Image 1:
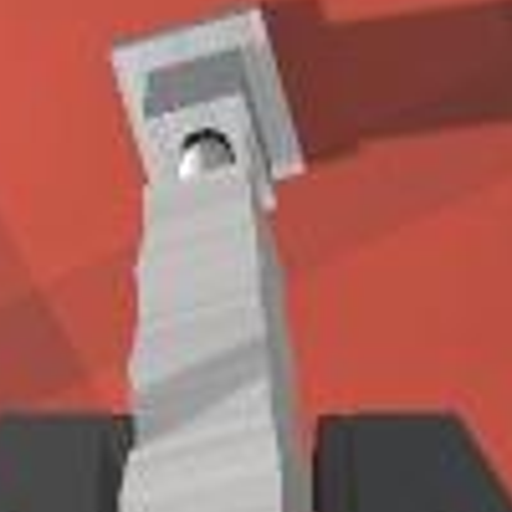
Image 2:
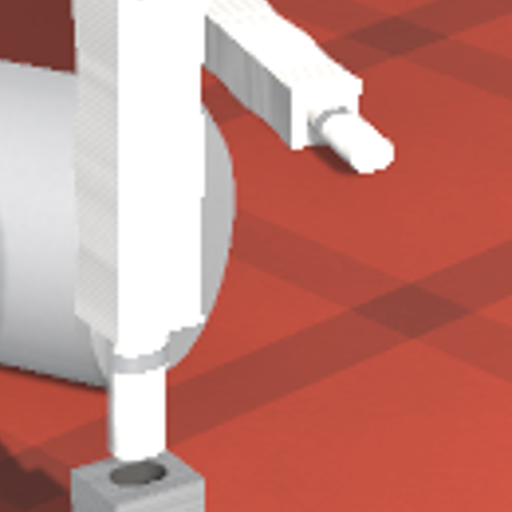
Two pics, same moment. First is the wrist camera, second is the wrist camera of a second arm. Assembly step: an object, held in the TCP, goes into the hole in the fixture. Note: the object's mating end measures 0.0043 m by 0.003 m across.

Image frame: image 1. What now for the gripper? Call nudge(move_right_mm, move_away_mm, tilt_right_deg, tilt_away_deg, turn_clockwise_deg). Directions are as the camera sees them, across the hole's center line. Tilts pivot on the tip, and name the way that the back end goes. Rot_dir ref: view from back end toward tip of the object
nudge(0.0, 0.1, 0, 0, 0)
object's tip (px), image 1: (211, 173)
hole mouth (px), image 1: (210, 164)
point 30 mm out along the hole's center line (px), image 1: (216, 355)
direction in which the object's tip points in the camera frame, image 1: [0.00, -0.30, 0.95]
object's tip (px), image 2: (137, 448)
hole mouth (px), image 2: (138, 474)
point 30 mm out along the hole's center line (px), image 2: (138, 96)
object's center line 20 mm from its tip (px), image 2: (138, 199)
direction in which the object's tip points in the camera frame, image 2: [0.03, 0.88, 0.48]
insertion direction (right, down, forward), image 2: [0.03, 0.87, 0.48]
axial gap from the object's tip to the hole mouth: 2 mm
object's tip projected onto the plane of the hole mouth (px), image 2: (137, 474)
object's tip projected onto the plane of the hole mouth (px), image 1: (210, 163)

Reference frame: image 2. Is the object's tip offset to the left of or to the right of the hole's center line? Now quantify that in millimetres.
0 mm

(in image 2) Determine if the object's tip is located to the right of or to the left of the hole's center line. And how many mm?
0 mm
